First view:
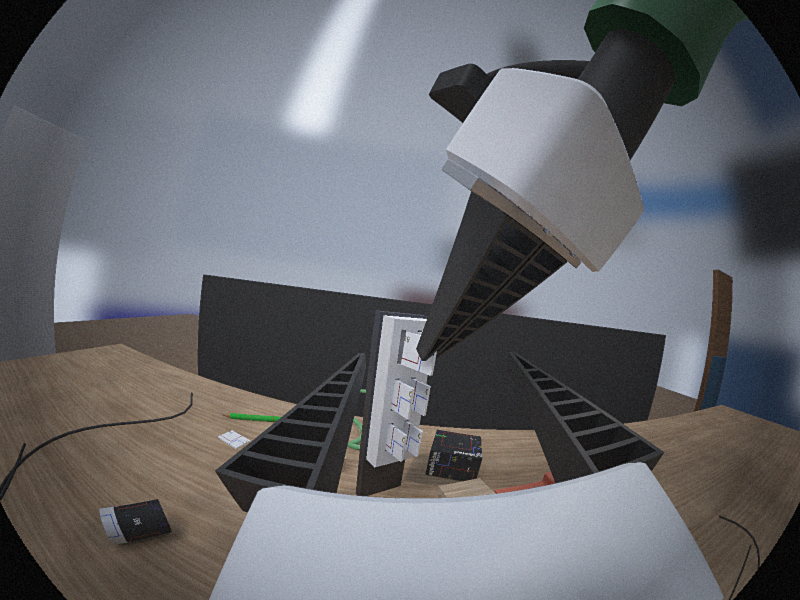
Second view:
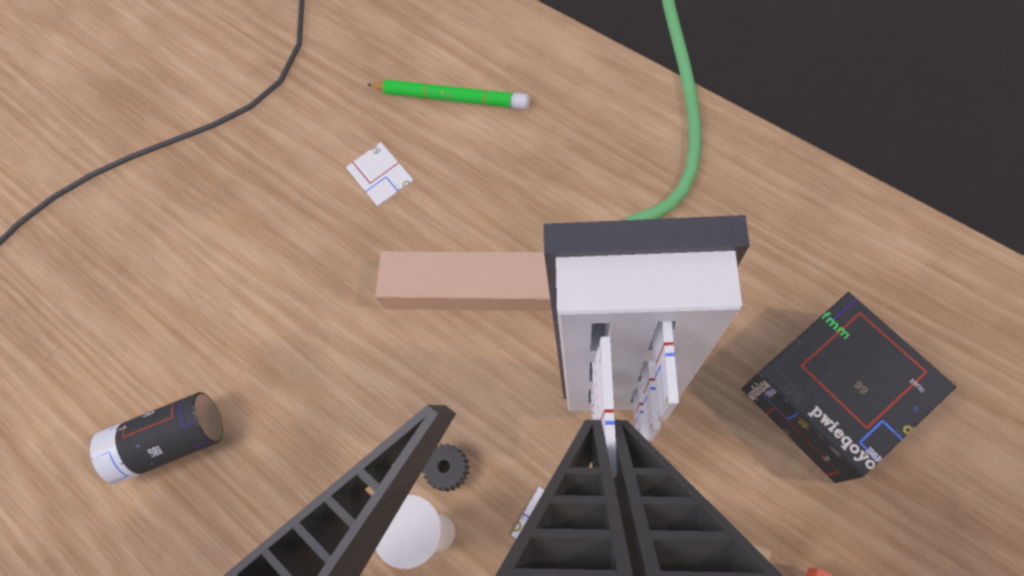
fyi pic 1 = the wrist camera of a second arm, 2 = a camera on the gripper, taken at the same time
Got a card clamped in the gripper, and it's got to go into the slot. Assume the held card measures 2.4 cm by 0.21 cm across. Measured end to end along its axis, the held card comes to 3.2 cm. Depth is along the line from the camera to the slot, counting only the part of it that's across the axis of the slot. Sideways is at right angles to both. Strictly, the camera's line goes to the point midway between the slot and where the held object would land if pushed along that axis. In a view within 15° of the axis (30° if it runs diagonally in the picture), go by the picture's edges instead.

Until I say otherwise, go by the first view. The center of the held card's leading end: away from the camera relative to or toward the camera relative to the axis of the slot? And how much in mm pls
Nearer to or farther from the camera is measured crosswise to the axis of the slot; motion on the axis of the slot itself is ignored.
Away, 0.3 mm
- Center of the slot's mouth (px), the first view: (401, 347)
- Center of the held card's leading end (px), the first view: (404, 348)
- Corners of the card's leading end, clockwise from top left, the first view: (406, 331), (408, 332), (403, 364), (400, 364)
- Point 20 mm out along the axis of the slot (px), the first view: (419, 353)
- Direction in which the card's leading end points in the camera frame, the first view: [-0.59, -0.06, 0.81]
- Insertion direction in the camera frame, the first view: [-0.59, -0.08, 0.80]
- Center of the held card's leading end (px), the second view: (601, 350)
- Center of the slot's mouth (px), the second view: (599, 338)
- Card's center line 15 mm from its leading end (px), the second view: (604, 409)
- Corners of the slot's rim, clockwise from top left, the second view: (591, 323), (610, 323), (606, 351), (590, 352)
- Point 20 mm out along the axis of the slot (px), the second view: (603, 416)
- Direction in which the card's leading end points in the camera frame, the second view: [0.00, -0.93, 0.37]
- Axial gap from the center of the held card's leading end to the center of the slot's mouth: 3.2 mm
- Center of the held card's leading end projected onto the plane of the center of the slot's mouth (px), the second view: (600, 338)
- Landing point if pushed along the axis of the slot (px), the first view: (402, 347)
